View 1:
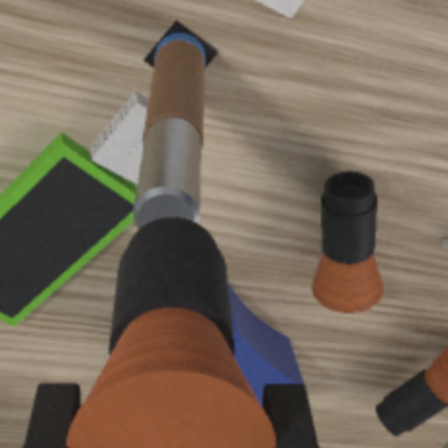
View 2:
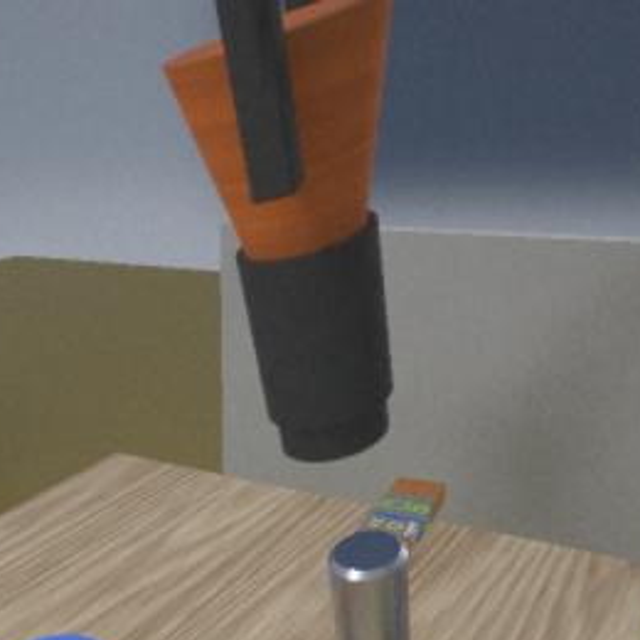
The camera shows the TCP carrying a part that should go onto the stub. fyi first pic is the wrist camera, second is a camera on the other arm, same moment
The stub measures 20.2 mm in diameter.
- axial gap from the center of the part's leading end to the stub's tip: 30 mm
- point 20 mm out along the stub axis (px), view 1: (162, 255)

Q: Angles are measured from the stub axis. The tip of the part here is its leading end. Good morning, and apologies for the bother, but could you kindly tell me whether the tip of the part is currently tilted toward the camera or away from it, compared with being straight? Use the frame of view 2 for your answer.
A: Toward
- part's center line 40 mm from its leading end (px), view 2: (305, 242)
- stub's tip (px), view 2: (366, 550)
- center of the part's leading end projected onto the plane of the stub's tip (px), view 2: (345, 543)

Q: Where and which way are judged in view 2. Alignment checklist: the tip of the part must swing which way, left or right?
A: left

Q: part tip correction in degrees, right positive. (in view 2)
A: -3
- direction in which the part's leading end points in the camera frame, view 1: [-0.01, -0.51, 0.86]
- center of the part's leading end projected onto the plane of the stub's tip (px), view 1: (176, 201)
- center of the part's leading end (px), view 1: (172, 257)

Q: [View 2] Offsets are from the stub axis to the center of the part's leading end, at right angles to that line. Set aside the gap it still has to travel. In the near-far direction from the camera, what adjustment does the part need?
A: Move it nearer the camera.

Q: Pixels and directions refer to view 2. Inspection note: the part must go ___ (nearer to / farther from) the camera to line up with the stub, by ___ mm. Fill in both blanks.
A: Nearer to, 4 mm
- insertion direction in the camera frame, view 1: [0.02, -0.55, 0.83]
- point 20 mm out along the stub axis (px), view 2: (361, 479)
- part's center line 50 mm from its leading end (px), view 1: (171, 377)
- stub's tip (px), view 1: (166, 218)
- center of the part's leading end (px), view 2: (334, 435)

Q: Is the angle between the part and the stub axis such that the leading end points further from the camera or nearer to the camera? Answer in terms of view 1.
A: further

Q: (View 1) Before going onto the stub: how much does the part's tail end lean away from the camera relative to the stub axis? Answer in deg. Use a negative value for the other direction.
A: -3
